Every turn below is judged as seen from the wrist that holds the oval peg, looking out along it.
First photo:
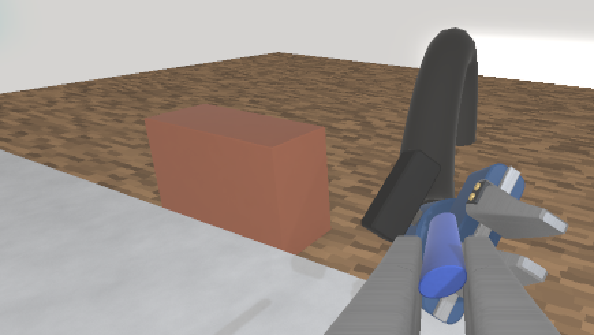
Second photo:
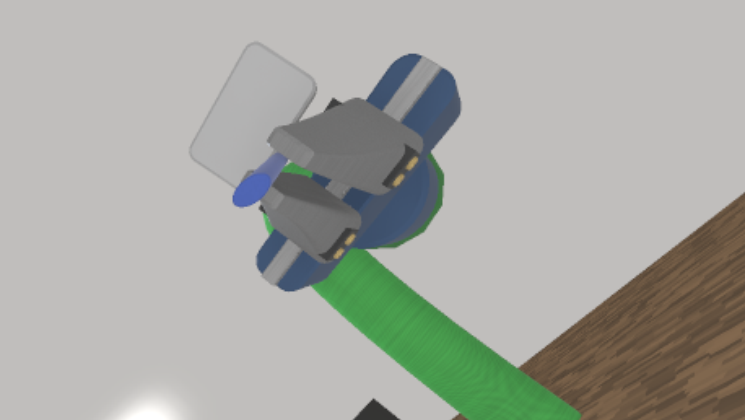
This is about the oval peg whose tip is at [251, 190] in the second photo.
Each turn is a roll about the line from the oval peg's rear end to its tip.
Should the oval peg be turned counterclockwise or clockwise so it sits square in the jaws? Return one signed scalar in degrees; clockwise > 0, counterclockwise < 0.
20

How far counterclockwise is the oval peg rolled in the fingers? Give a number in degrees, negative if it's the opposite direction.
20
